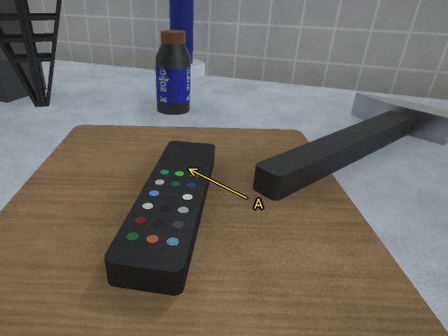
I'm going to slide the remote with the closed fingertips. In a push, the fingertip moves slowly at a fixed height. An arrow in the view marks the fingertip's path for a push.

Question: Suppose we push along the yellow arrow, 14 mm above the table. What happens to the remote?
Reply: It slides, and turns counterclockwise by about 15° (seen from above).
